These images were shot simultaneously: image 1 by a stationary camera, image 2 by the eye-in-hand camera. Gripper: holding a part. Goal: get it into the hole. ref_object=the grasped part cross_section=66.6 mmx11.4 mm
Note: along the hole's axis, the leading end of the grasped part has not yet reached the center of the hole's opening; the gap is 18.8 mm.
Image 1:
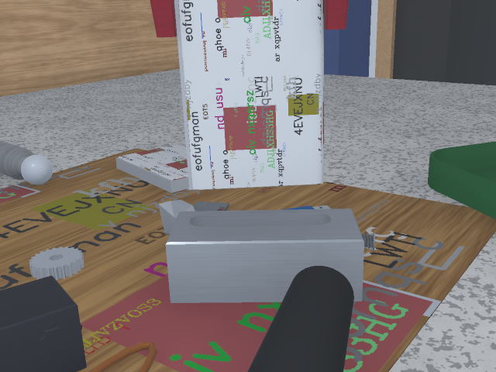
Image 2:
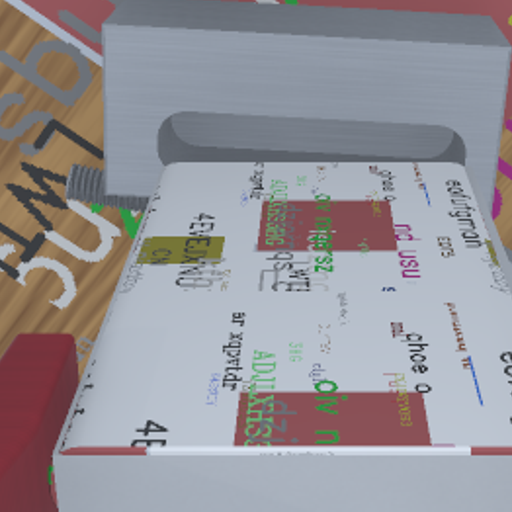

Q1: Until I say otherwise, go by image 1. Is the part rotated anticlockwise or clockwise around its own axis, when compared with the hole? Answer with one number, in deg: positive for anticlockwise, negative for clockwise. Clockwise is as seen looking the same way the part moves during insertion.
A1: +3.1
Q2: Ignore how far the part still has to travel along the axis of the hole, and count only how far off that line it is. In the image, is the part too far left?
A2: Yes
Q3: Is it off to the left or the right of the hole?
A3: left
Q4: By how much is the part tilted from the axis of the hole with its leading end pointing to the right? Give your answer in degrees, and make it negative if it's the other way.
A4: +0.7
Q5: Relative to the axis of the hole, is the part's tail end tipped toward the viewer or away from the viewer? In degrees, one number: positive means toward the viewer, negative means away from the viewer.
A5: -1.0
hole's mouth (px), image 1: (259, 219)
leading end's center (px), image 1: (256, 184)
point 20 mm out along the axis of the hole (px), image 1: (258, 182)
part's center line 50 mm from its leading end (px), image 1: (252, 82)
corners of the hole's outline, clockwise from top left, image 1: (192, 214), (328, 212), (332, 224), (187, 226)
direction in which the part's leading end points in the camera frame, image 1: [0.04, 0.95, 0.31]
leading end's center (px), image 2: (314, 186)
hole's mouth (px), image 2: (311, 151)
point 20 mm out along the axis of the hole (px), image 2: (310, 185)
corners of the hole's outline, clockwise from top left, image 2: (157, 109), (468, 126), (461, 192), (157, 175)
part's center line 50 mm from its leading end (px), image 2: (314, 311)
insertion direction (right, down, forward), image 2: [0.01, -0.32, 0.95]
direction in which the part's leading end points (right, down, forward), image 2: [0.00, -0.34, 0.94]
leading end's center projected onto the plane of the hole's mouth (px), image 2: (315, 154)
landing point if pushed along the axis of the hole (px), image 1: (257, 219)
